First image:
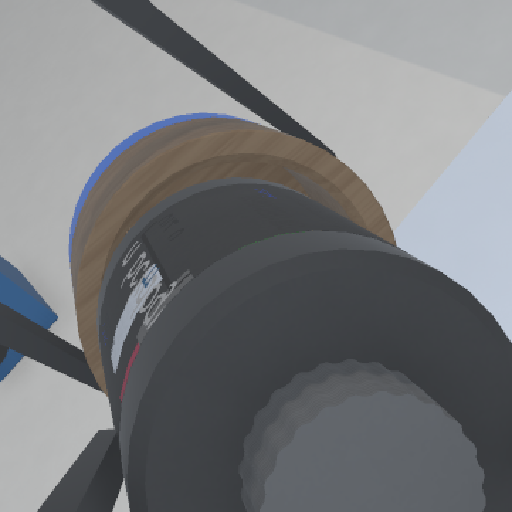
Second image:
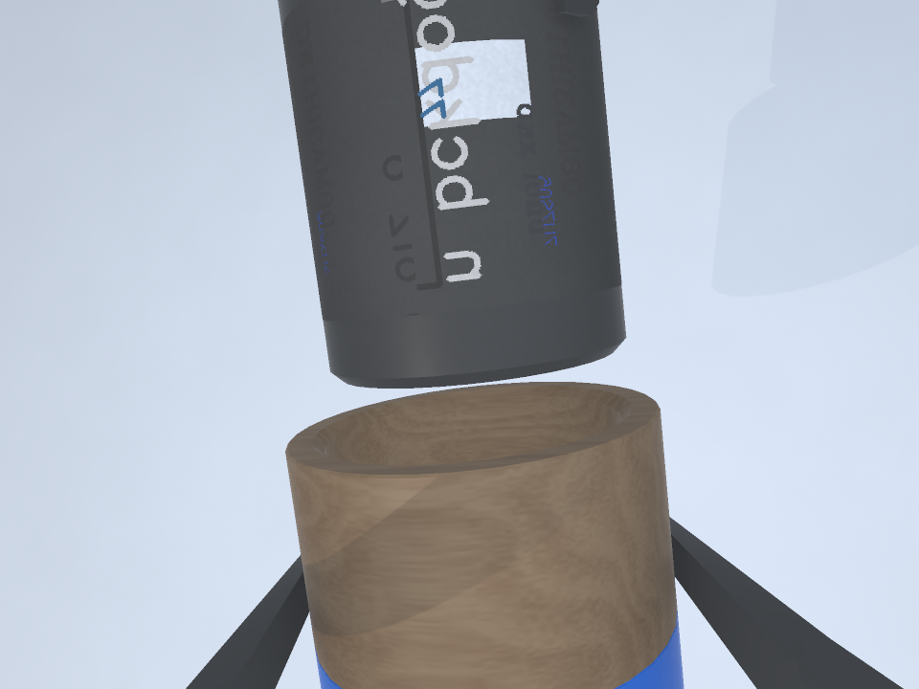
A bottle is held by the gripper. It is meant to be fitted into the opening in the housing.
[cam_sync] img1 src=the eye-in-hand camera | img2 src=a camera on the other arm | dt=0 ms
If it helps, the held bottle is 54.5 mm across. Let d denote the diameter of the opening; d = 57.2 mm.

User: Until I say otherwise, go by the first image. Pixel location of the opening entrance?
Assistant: [244, 295]
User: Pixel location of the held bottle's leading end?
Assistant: [233, 310]
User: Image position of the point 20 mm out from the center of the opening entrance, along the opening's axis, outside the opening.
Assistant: [265, 321]
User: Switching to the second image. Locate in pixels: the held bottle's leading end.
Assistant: [477, 360]
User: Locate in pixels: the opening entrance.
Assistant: [470, 417]
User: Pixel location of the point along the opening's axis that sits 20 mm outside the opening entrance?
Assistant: [458, 315]
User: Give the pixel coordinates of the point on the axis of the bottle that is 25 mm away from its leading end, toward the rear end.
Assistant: [462, 226]
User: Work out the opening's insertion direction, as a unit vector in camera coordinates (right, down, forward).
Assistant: [0.12, 0.99, 0.11]
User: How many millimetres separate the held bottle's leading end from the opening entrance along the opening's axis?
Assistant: 11.4 mm
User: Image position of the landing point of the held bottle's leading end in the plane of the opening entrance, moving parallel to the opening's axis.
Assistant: [484, 420]
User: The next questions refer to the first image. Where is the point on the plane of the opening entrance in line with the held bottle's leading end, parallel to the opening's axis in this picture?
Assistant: [223, 296]
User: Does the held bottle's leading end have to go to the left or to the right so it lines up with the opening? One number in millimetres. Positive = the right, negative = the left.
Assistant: 4.7
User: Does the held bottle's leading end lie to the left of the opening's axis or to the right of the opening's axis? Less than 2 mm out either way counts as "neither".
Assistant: Left
